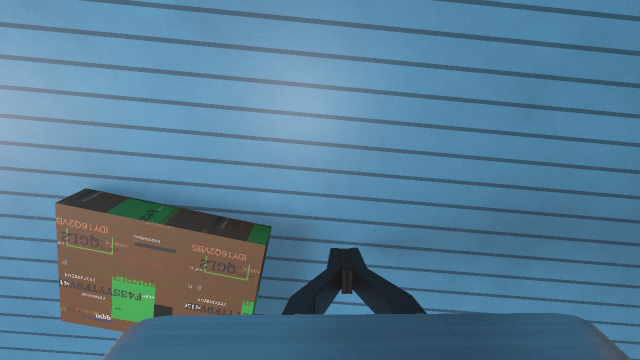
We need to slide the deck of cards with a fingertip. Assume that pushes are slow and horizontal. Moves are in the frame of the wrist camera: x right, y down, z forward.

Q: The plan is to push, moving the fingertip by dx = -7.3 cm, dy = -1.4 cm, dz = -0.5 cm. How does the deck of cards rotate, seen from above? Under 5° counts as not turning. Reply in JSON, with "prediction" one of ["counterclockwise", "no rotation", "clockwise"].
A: {"prediction": "counterclockwise"}

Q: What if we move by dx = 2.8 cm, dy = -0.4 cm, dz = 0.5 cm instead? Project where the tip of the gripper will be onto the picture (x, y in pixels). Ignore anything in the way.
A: [403, 247]

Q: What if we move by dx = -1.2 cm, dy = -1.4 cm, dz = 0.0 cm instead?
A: [318, 228]

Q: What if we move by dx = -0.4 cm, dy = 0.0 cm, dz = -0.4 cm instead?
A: [336, 261]

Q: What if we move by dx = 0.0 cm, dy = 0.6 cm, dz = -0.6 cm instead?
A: [345, 276]

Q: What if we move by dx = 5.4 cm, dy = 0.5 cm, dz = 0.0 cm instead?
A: [460, 270]

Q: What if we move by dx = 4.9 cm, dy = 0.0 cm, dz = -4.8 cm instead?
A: [518, 299]
